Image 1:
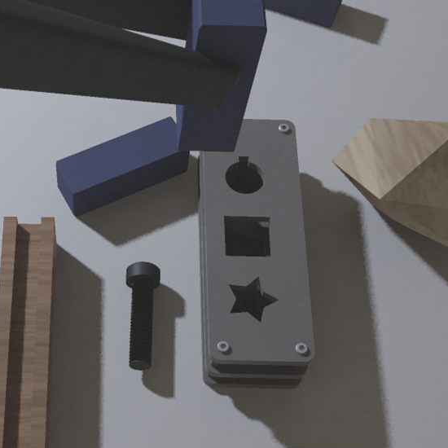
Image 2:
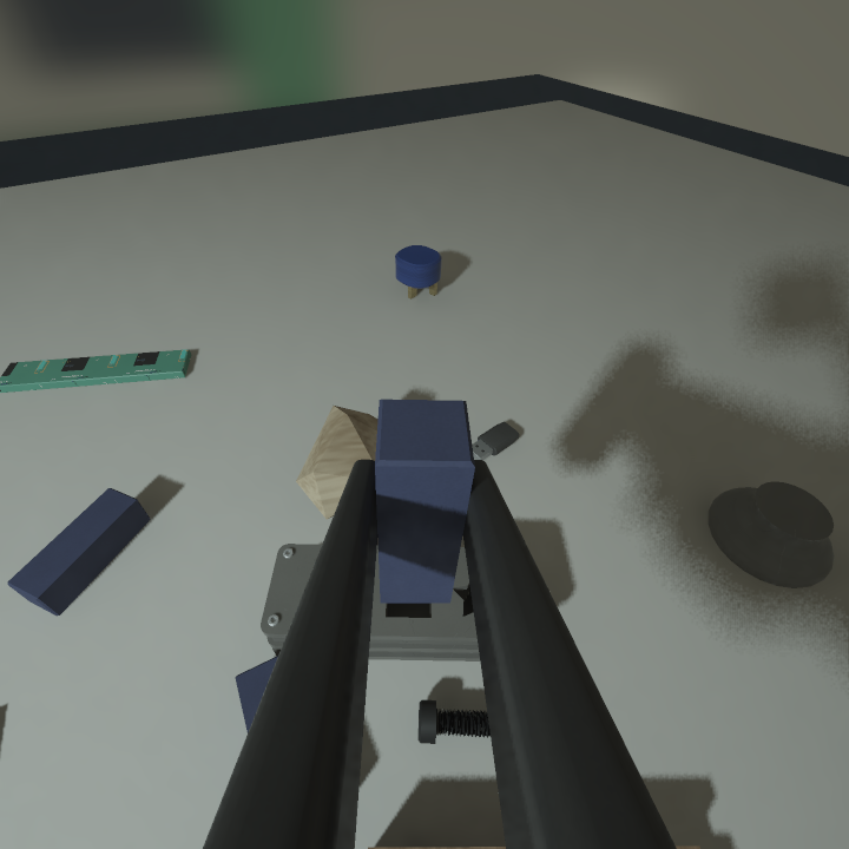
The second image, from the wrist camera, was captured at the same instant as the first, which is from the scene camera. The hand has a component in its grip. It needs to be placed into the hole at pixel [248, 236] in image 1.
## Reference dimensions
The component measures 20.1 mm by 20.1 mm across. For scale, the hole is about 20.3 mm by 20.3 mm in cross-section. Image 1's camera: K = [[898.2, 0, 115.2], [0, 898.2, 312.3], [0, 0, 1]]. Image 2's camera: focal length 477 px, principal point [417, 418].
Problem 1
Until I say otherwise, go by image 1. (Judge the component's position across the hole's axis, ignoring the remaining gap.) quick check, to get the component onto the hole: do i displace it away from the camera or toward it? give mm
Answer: away from the camera, 7.6 mm

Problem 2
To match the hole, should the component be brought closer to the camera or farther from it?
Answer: Farther

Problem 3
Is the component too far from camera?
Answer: No

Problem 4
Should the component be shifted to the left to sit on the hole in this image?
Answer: No

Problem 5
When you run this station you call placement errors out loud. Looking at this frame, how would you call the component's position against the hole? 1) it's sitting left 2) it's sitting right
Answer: 1

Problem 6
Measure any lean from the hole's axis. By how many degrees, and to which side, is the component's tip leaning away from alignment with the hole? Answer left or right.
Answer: 1.9 degrees, left

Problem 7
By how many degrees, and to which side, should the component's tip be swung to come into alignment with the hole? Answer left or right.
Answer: 1.9 degrees, right

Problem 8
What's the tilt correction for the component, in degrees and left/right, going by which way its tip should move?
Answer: 1.9° right
